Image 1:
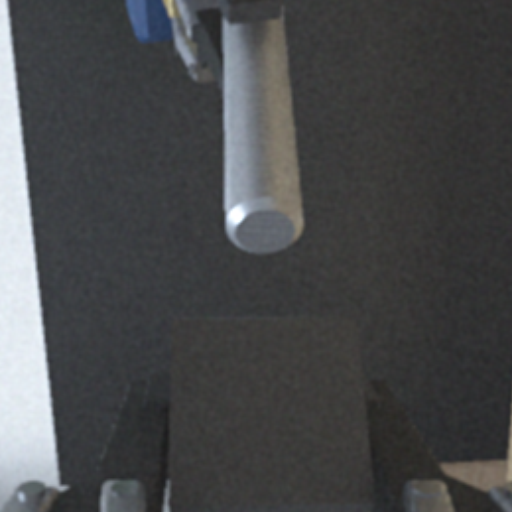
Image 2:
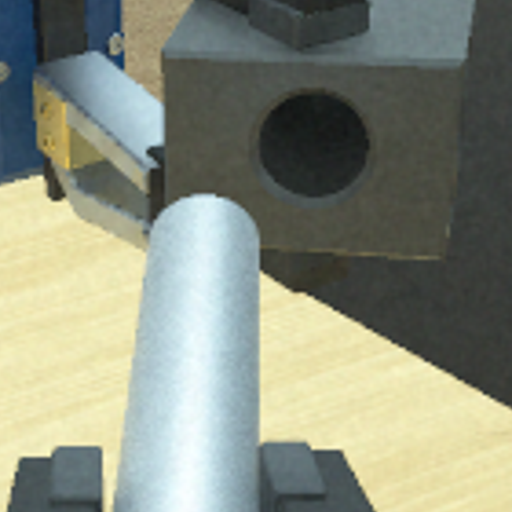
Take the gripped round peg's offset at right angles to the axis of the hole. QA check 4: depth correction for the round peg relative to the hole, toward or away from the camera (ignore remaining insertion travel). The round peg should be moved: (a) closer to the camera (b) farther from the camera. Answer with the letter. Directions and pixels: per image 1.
b

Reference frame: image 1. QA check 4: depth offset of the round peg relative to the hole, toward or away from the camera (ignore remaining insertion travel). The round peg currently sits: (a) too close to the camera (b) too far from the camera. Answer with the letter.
a

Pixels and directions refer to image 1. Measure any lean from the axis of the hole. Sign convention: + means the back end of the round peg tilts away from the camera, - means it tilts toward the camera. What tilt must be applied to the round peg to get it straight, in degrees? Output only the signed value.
-9

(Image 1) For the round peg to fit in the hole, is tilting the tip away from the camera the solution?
Yes

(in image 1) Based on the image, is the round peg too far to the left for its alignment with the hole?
No

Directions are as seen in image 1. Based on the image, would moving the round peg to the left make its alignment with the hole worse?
No

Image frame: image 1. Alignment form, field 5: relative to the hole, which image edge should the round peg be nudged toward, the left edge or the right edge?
Left edge
